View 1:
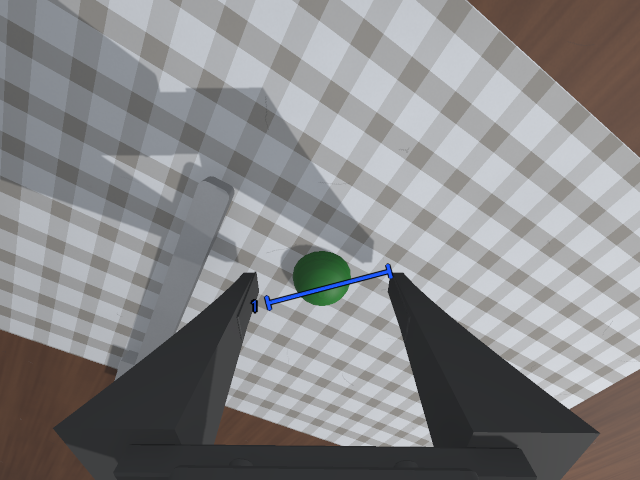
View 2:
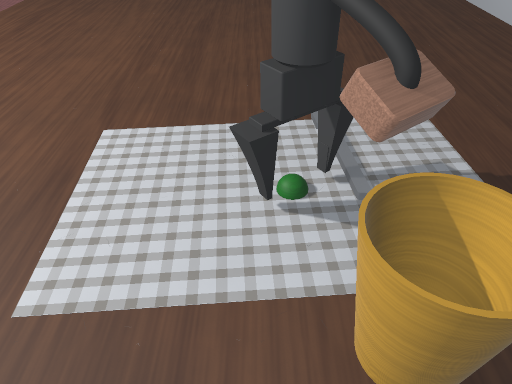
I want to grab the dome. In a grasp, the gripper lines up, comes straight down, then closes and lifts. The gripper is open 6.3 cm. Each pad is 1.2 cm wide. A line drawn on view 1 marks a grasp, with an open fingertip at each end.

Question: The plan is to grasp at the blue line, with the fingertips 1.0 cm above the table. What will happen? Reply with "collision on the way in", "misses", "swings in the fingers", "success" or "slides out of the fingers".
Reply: slides out of the fingers

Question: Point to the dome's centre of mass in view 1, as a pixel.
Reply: [321, 282]
